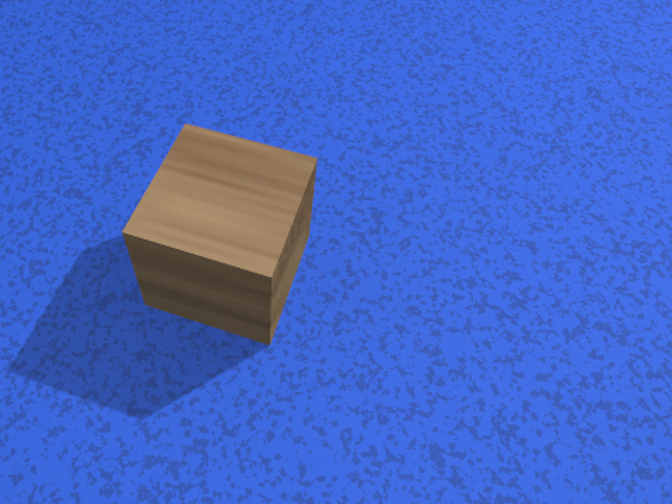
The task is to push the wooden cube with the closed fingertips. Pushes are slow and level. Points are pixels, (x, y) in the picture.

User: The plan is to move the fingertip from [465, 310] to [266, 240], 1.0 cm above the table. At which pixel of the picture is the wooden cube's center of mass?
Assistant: [227, 234]

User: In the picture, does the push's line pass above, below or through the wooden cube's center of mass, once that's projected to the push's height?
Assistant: Above it

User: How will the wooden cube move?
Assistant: It slides, and turns counterclockwise by about 20° (seen from above).
